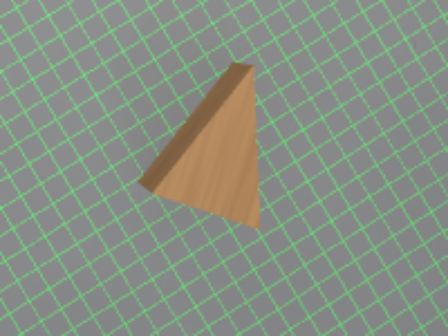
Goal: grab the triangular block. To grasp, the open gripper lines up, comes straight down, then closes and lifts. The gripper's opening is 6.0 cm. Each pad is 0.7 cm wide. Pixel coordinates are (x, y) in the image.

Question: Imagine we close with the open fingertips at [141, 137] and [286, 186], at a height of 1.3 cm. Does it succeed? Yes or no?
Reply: Yes
